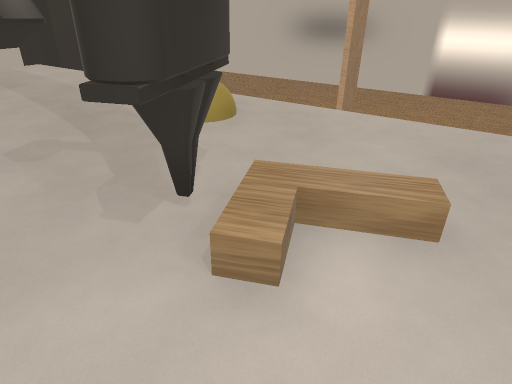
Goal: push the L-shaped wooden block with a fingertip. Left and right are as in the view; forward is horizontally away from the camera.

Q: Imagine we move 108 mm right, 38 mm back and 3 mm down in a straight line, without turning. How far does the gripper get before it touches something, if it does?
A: About 28 mm
